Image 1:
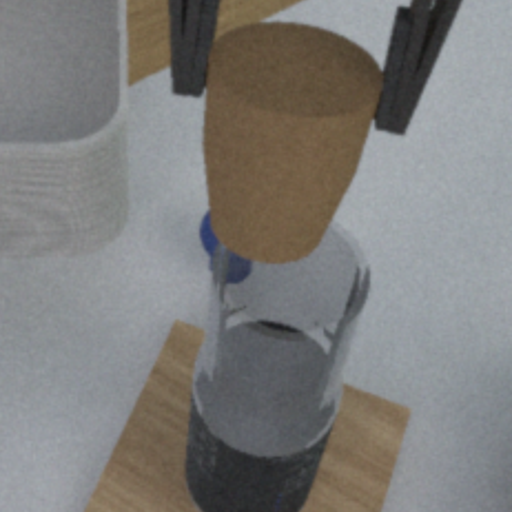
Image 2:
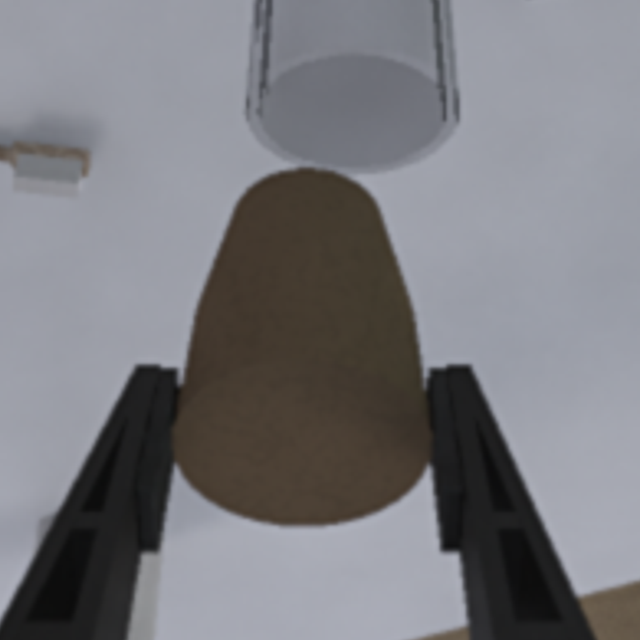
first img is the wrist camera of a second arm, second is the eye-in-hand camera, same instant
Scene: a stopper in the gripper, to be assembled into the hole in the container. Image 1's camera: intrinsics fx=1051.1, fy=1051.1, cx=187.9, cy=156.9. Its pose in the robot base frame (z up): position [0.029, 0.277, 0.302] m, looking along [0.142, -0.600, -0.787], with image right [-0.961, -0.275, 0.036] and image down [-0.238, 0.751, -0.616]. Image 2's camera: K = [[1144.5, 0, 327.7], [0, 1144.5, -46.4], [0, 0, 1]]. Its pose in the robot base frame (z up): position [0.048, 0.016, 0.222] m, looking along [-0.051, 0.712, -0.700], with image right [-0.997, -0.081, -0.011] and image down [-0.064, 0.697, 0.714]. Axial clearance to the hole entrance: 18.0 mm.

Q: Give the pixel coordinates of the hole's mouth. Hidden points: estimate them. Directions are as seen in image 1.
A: (291, 270)
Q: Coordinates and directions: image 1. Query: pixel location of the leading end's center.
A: (266, 224)
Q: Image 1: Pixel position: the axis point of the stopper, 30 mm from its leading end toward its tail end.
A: (290, 96)
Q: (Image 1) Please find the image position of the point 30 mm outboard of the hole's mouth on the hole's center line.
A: (309, 184)
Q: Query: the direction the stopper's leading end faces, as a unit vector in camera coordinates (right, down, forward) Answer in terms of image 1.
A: [-0.10, 0.79, 0.61]
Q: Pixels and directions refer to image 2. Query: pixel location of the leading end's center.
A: (307, 225)
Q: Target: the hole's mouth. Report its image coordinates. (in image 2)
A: (352, 114)
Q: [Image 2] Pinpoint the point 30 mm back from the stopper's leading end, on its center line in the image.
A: (303, 402)
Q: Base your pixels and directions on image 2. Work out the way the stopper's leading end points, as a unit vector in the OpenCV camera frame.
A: [0.00, -0.51, 0.86]
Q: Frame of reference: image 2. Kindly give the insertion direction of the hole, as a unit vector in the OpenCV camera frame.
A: [0.01, -0.71, 0.70]
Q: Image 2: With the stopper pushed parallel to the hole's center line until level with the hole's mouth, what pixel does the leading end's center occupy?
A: (310, 123)
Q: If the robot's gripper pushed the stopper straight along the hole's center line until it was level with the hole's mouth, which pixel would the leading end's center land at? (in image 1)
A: (258, 274)
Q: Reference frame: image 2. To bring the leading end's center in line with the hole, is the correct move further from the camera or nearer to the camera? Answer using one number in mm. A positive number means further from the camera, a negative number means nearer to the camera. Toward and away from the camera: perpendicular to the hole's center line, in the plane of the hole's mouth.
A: -2.4
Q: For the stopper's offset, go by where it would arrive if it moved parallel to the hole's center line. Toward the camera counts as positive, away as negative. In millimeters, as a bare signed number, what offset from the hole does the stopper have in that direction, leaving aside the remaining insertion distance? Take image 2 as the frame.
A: -2.4
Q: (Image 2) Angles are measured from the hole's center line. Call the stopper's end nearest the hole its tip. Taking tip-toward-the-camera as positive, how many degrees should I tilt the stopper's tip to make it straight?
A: 14.9 degrees
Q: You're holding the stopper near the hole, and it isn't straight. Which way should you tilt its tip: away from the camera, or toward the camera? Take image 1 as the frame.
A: away
